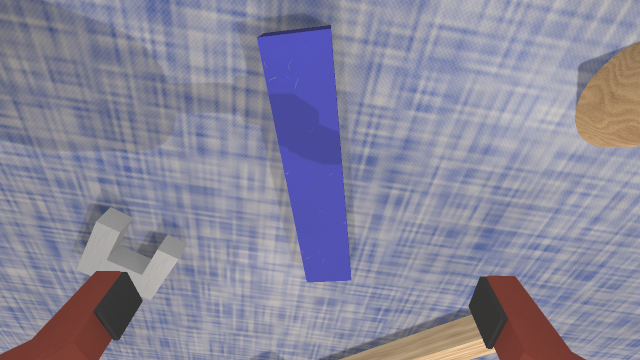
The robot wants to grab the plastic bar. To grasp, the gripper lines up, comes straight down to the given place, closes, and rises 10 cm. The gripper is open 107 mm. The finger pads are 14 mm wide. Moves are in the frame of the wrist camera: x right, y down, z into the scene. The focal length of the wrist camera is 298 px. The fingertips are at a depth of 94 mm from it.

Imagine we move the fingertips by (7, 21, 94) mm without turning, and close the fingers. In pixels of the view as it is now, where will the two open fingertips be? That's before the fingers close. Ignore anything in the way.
(238, 266) and (407, 268)

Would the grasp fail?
No.

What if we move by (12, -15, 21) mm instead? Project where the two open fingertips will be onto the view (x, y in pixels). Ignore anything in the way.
(199, 228) and (475, 230)

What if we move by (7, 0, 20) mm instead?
(185, 268) and (465, 271)
